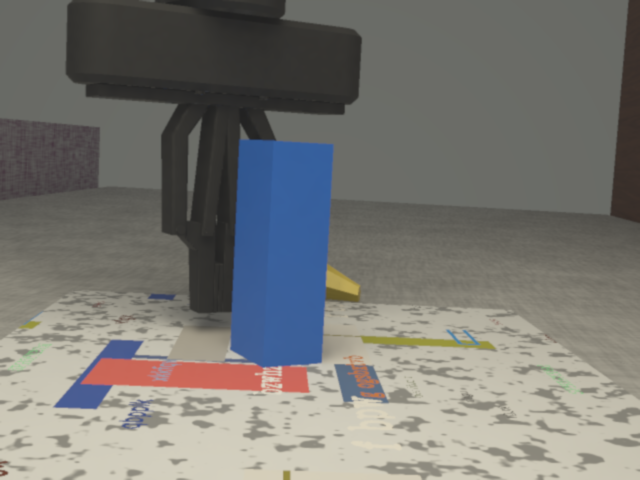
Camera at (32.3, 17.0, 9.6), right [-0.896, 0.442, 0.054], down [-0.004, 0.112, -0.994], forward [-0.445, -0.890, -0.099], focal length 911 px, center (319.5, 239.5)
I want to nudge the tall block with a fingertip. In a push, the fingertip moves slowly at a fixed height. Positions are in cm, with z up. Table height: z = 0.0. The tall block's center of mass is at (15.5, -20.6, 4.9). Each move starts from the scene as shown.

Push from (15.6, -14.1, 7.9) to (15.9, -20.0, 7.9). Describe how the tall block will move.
It starts to tip over.

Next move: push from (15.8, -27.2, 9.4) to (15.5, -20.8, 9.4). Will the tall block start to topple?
Yes.
